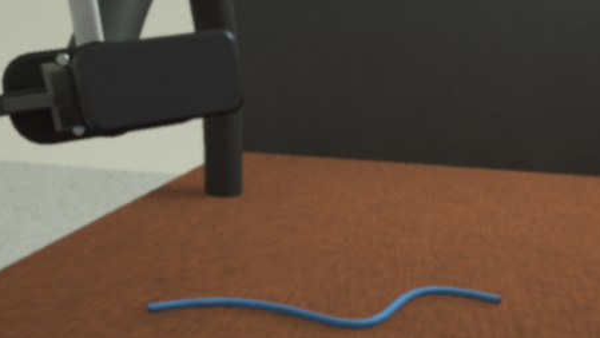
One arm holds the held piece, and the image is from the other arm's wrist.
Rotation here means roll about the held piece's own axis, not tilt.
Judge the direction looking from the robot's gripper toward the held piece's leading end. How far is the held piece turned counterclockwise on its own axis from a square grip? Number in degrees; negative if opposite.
0
